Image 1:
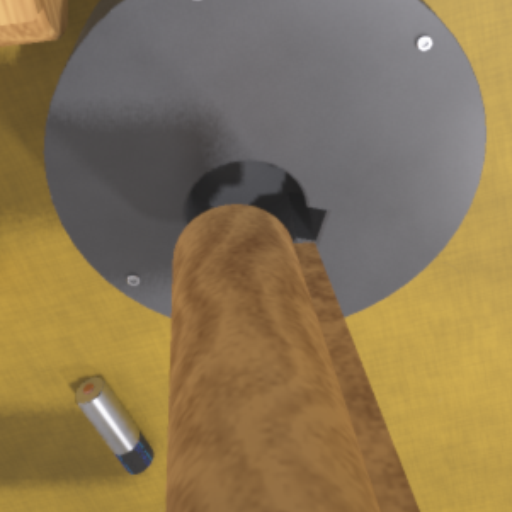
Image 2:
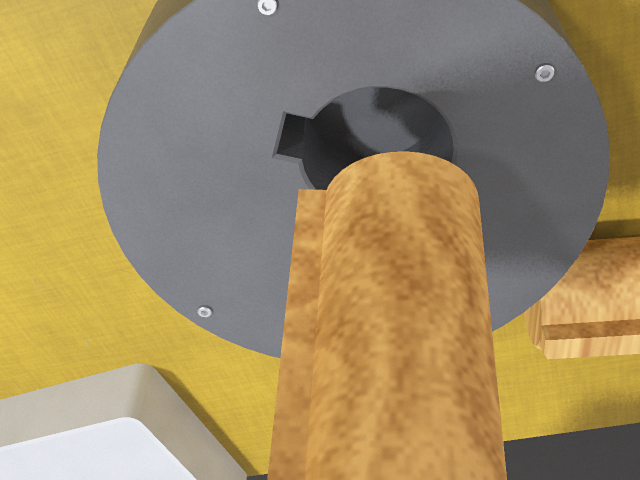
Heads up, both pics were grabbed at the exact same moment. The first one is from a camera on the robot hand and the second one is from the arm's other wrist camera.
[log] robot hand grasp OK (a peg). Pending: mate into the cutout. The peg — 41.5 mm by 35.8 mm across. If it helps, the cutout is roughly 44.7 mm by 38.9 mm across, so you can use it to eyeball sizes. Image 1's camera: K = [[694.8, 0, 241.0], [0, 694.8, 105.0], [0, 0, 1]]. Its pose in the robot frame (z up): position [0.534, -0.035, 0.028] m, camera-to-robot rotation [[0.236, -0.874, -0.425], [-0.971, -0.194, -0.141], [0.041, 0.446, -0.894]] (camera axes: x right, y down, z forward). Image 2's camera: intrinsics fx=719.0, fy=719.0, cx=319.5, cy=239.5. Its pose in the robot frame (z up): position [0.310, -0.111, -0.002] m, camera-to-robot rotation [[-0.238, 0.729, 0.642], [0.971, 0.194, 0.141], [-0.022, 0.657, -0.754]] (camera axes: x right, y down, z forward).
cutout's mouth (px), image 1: (246,214)
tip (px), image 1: (234,258)
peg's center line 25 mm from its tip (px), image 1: (240,305)
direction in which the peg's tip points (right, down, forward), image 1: [-0.08, -0.27, 0.96]
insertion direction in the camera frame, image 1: [-0.04, -0.45, 0.89]
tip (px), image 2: (400,202)
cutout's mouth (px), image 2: (377,157)
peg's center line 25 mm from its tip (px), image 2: (401,291)
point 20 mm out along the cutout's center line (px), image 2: (380,205)
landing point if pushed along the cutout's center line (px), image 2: (395,153)
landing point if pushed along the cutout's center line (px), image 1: (232,217)
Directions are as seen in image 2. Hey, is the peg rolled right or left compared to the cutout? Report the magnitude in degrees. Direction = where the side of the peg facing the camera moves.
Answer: 13.9° left
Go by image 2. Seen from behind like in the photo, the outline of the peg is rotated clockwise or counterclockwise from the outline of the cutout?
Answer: counterclockwise
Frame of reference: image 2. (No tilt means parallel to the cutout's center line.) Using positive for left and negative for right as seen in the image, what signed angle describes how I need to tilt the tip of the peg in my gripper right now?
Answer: 3.7°
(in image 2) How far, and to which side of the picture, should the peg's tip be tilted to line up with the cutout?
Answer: 3.7° to the left
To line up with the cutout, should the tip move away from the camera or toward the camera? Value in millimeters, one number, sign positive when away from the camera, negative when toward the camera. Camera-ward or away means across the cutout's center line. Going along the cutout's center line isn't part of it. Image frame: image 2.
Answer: 0.6
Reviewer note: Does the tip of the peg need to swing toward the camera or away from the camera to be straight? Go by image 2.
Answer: The tip needs to swing 10.2° away from the camera.
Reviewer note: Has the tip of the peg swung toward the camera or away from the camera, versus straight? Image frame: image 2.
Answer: The tip has swung 10.2° toward the camera.
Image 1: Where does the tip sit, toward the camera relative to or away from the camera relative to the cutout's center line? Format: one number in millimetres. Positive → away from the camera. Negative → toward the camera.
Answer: 0.9
